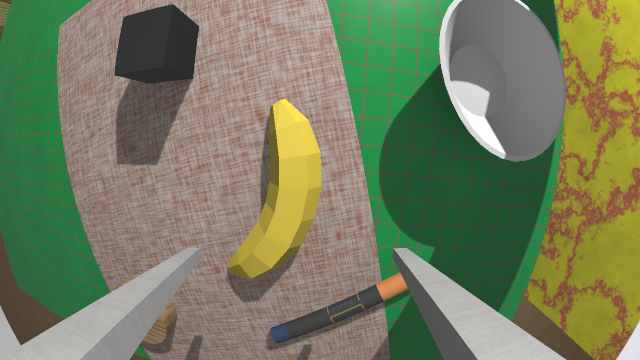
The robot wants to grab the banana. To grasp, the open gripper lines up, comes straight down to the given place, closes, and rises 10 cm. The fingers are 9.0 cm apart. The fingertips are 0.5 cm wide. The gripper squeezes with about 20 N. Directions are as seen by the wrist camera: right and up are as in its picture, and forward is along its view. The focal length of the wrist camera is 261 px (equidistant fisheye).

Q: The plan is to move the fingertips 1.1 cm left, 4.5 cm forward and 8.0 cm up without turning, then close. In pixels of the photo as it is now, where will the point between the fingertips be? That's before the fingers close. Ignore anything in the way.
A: (284, 105)

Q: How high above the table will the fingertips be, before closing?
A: 1.9 cm

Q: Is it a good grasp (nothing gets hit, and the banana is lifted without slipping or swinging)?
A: No.
